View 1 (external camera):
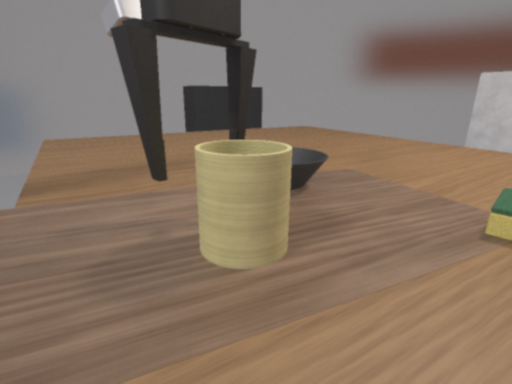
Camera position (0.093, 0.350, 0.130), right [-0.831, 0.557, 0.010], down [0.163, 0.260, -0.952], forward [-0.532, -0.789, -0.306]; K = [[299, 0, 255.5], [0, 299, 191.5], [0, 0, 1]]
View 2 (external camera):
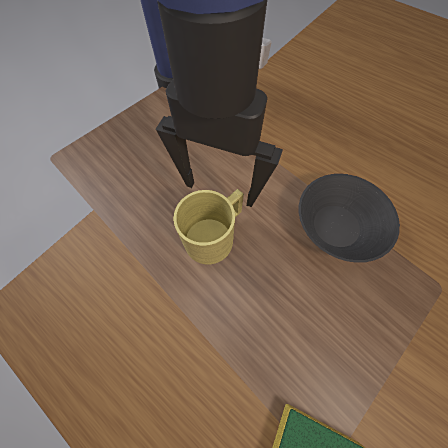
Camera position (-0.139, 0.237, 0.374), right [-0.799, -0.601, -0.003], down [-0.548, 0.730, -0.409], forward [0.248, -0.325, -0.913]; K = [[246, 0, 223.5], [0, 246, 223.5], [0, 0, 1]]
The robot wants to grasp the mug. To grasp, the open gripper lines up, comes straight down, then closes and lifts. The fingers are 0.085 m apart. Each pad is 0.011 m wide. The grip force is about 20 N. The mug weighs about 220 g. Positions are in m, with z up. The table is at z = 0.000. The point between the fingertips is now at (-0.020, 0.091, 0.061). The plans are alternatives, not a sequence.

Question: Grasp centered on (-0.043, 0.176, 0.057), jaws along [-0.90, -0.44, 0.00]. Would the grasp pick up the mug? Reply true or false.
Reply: false

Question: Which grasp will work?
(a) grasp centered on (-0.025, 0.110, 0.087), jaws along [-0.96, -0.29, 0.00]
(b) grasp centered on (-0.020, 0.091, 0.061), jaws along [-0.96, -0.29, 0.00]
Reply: (b)

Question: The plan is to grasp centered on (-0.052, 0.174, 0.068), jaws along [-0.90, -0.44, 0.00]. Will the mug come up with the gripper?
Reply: No

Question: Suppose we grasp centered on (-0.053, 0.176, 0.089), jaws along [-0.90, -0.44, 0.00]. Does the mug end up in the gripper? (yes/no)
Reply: no

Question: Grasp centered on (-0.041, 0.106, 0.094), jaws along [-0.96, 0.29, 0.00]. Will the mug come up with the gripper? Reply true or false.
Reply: false

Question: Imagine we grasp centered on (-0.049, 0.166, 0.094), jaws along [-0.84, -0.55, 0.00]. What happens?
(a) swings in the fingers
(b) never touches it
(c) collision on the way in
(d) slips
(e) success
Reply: b
